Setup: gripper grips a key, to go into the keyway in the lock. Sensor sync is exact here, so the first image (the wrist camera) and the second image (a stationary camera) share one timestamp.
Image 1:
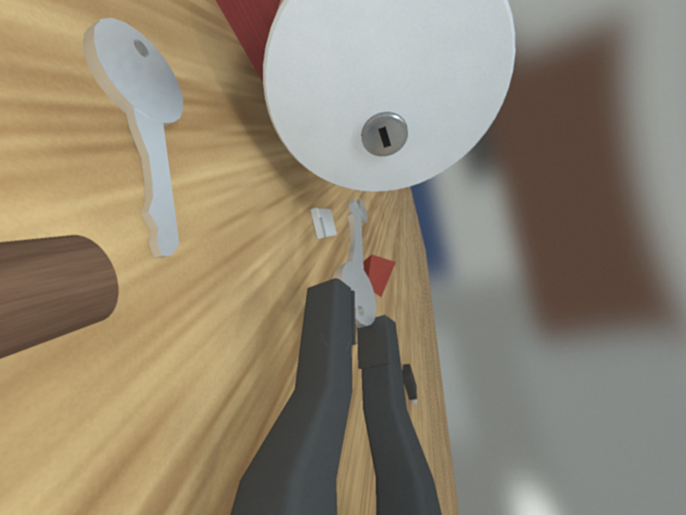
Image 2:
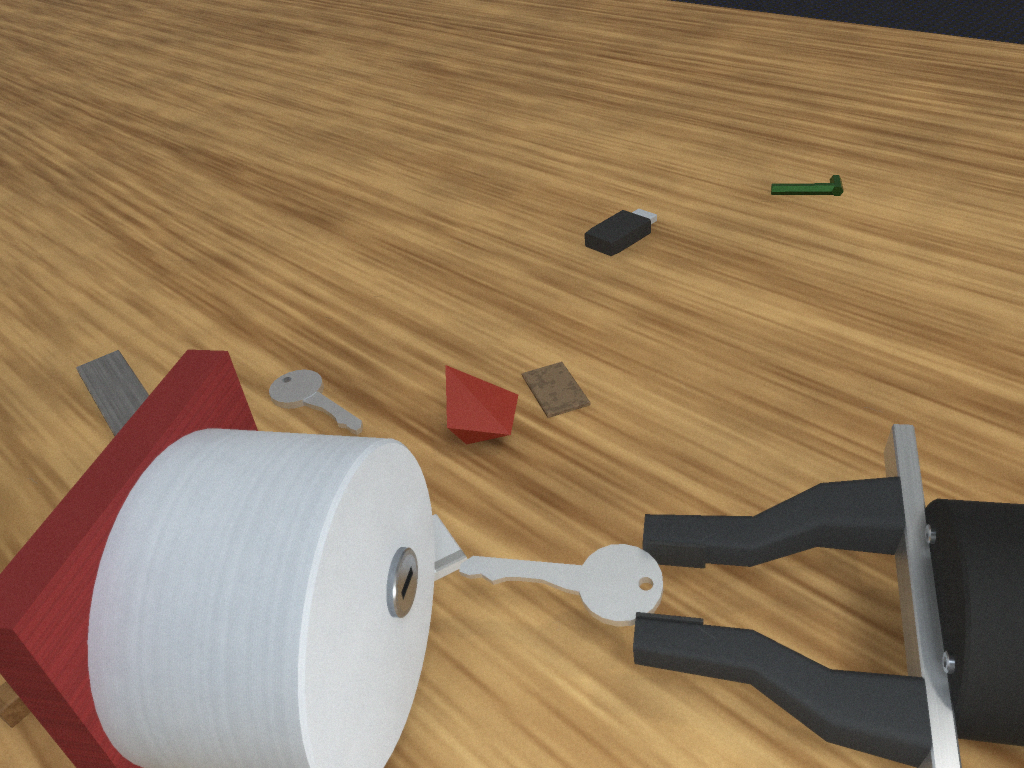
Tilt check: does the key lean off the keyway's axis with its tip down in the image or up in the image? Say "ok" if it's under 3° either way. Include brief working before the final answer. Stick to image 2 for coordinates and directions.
Tip at [460, 569]
50 mm back along its center line: [637, 585]
If it were straight, that would be at [637, 585]
The difference has a component of 0.0 px down in the image
At about 3.77 px/mm, that's 0.0 / 3.77 = 0.0 mm
Its back end leans asin(0.0 / 50) = 0° that way
Final answer: ok

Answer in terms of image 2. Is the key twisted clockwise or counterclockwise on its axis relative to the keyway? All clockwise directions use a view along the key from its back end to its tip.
Counterclockwise

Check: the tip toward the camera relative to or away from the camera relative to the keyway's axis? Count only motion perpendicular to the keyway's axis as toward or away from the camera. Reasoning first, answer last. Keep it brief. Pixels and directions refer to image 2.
Image 2: tip at [460, 569], keyway at [407, 582]
Image 1: tip at [353, 202], keyway at [384, 137]
Let g be the gap along the axis, d the offset away from image 2's camera, and s the offset downward in image 2
s ≈ -4.7 mm
In image 2 it looks 14.7 mm out along the axis: 0.95 g + 0.32 d = 14.7
In image 1 it looks -17.1 mm across the axis (right is positive): -0.69 d - 0.72 s = -17.1
Solving: g = 5.5 mm, d = 29.7 mm
Final answer: Away

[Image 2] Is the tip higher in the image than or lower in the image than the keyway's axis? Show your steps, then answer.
Tip at [460, 569], keyway at [407, 582]
Gap along the axis ≈ 5.4 mm
Pushed straight in, it lands at [442, 567]
Its miss has a component of 18.1 px up in the image
Scale that way ≈ 3.82 px/mm
Offset = 18.1 / 3.82 = 4.7 mm
Final answer: Higher
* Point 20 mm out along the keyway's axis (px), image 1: [389, 172]
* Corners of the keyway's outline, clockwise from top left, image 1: [377, 128], [385, 126], [391, 145], [384, 148]
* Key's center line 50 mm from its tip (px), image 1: [356, 306]
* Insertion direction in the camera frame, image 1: [0.00, -0.81, 0.58]
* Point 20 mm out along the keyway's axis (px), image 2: [483, 590]
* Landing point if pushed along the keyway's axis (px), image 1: [353, 193]
